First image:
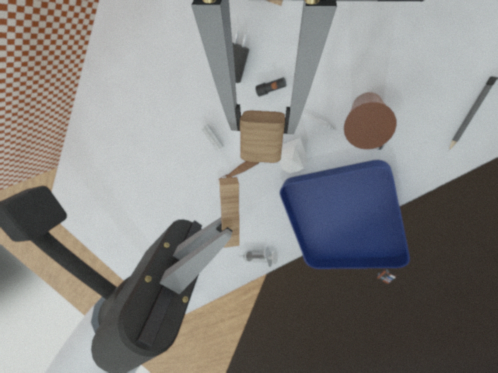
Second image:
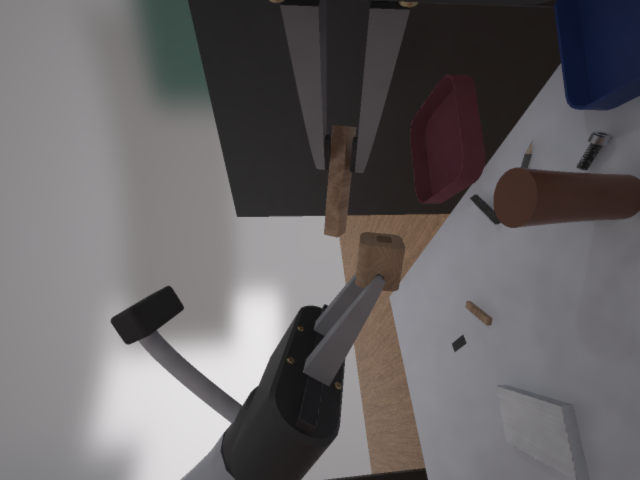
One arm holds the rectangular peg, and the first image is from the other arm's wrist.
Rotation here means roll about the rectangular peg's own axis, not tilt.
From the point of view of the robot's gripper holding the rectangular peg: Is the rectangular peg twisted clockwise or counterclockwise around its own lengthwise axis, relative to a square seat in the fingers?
Clockwise
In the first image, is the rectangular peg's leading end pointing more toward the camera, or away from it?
Toward
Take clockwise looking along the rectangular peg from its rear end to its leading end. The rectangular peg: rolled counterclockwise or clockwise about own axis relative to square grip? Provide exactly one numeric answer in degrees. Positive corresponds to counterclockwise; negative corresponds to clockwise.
-19
